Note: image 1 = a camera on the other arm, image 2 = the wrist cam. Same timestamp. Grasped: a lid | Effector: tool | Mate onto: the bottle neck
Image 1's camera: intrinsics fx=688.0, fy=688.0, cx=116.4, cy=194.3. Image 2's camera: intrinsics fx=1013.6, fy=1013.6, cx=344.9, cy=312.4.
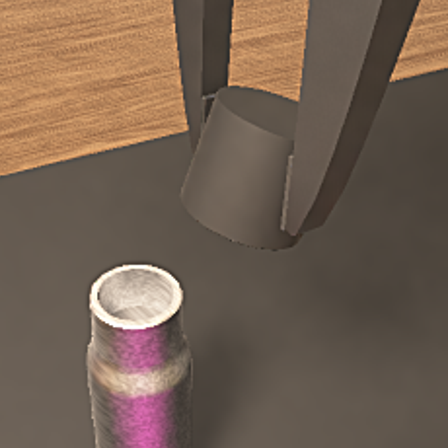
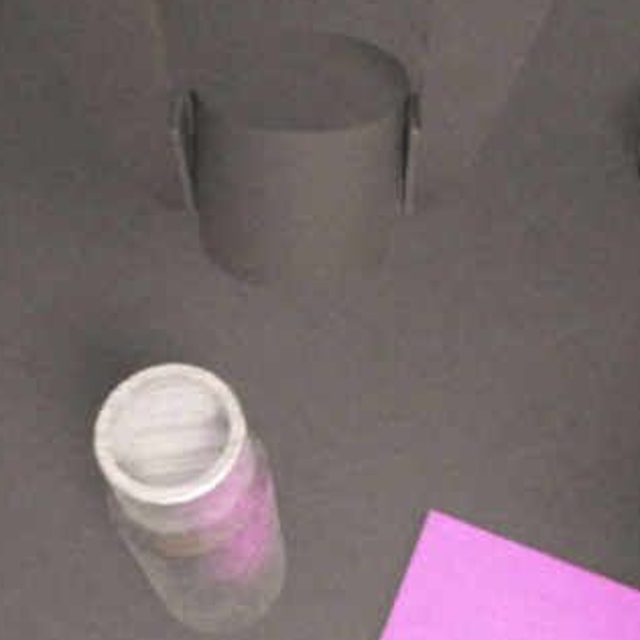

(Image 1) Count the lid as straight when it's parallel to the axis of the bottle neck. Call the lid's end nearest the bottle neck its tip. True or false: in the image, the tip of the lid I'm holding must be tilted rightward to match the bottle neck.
True
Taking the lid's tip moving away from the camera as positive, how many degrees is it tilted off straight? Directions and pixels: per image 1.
-8°
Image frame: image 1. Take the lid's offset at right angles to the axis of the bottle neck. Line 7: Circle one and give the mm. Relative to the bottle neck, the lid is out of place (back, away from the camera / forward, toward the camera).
Forward, toward the camera, 13.2 mm
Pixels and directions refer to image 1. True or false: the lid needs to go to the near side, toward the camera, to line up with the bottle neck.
False
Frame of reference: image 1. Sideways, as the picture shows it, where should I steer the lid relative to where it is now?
Further left
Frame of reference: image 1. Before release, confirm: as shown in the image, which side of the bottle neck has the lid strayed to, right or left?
Right
